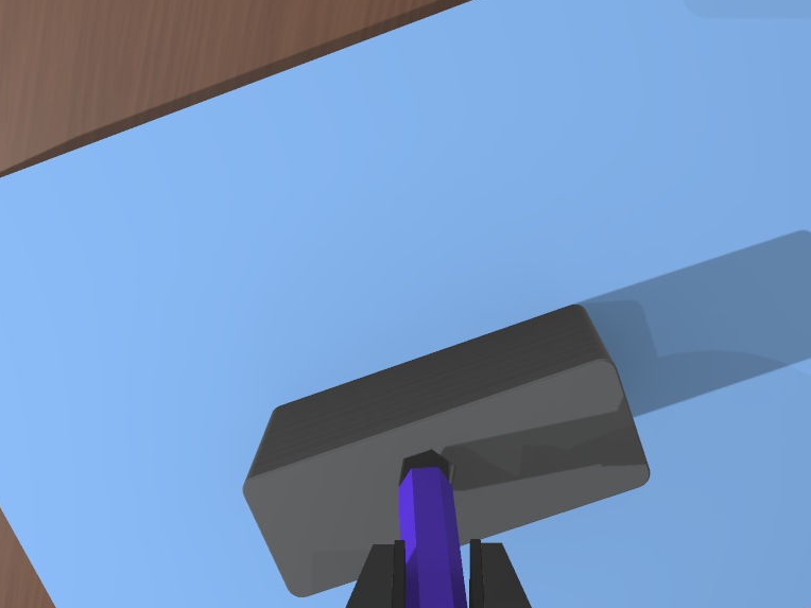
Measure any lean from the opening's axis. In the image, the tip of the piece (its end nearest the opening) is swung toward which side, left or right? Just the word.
left
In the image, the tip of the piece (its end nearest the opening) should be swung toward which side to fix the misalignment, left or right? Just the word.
right
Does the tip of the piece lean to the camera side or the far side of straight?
It leans to the camera side, by 7°.
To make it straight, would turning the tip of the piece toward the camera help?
No
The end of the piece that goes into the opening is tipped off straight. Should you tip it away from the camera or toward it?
away
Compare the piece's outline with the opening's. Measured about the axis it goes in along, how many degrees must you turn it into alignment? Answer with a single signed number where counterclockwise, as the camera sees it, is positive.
+19 degrees
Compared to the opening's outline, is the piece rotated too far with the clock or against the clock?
with
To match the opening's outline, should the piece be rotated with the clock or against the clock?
against
